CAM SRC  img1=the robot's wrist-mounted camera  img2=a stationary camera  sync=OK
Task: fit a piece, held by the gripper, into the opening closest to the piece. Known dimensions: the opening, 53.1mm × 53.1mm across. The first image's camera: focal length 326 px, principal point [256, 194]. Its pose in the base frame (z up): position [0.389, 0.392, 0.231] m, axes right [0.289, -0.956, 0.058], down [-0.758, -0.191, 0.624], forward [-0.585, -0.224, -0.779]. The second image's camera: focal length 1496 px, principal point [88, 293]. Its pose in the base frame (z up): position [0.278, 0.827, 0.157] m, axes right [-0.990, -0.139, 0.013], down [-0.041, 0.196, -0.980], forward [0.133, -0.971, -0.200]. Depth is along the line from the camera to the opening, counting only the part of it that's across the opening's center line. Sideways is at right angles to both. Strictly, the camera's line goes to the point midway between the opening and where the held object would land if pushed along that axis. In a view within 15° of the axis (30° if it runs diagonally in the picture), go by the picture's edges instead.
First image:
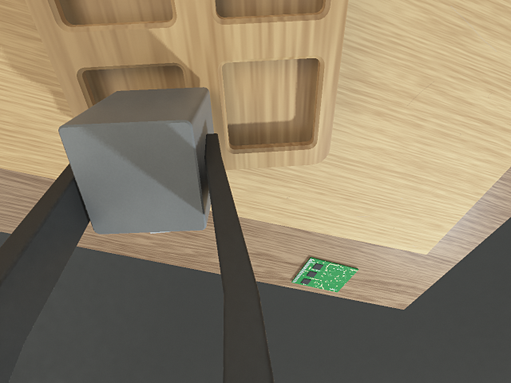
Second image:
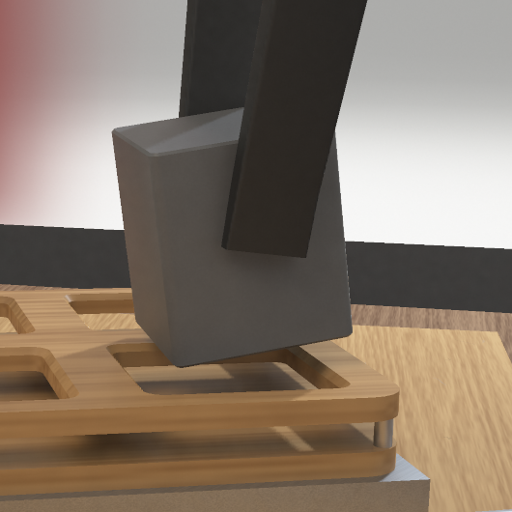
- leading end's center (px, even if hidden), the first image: [169, 134]
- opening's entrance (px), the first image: [143, 116]
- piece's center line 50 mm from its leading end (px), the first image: [144, 173]
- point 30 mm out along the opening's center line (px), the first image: [130, 142]
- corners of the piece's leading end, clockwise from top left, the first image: [114, 92], [207, 88], [217, 172], [135, 175]
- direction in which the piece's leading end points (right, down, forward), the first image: [-0.01, -0.50, 0.87]
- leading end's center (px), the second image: [239, 328]
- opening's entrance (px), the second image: [222, 364]
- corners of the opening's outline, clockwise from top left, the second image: [110, 345], [284, 340], [346, 386], [151, 393]
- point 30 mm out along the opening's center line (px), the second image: [226, 259]
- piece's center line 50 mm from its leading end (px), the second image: [221, 158]
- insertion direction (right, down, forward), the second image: [-0.01, 0.98, 0.20]
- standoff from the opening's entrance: 6.9 mm
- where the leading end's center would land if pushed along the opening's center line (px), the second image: [239, 351]
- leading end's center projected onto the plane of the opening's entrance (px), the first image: [171, 129]
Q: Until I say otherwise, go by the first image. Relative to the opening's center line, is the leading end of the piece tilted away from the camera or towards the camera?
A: away
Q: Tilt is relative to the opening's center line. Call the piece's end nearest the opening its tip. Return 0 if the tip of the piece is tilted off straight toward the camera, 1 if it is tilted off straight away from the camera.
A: 1
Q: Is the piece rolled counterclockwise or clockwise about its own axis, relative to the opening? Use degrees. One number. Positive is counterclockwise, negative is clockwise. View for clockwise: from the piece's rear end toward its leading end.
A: 0.0
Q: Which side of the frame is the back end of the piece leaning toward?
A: Left
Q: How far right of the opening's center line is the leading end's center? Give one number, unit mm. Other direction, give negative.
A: 16.8
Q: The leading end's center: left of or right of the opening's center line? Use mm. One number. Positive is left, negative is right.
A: -16.8
